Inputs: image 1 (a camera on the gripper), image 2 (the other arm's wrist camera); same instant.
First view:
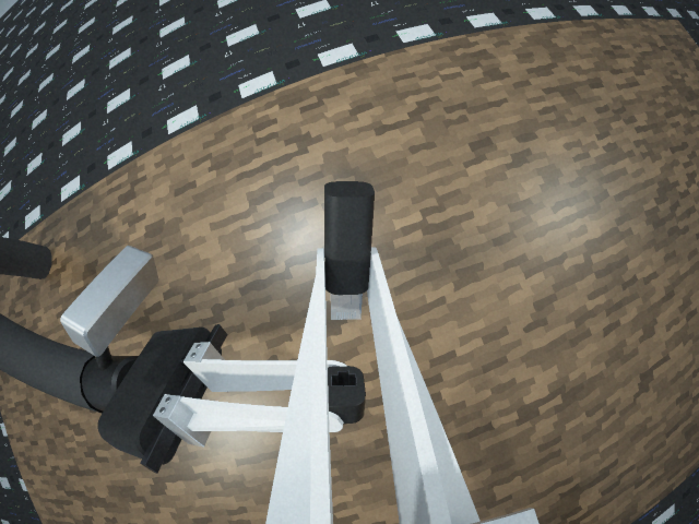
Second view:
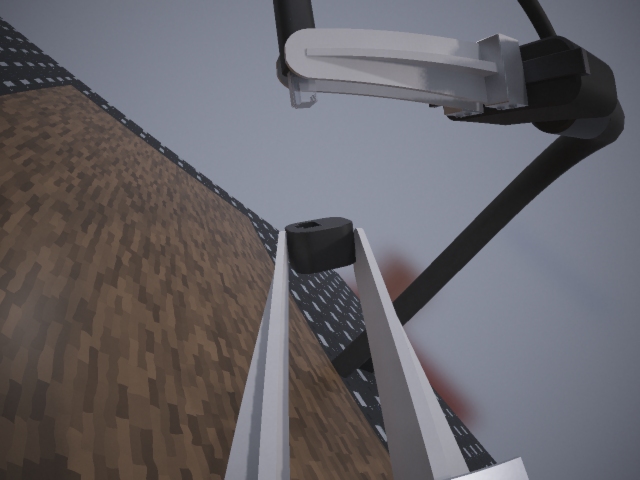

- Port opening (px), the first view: [343, 380]
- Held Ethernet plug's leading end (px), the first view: [345, 314]
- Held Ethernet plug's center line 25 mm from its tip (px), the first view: [347, 260]
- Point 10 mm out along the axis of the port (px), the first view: [343, 367]
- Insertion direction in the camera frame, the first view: [0.00, 0.85, 0.52]
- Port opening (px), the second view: [309, 224]
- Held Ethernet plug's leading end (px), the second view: [306, 105]
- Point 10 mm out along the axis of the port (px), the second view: [306, 200]
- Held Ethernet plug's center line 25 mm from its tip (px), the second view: [298, 49]
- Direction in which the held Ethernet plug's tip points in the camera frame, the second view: [0.13, 0.97, 0.20]
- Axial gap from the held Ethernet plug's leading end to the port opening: 48.5 mm
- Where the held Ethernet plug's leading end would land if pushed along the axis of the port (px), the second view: [321, 222]
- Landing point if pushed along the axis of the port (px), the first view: [345, 388]

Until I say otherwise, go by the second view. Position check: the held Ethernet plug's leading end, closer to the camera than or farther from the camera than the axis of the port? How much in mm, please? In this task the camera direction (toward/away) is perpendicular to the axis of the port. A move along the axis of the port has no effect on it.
1.6 mm farther

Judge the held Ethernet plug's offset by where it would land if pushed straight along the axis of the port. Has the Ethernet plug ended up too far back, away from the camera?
Yes

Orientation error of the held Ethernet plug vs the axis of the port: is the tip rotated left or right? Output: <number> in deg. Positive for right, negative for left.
0
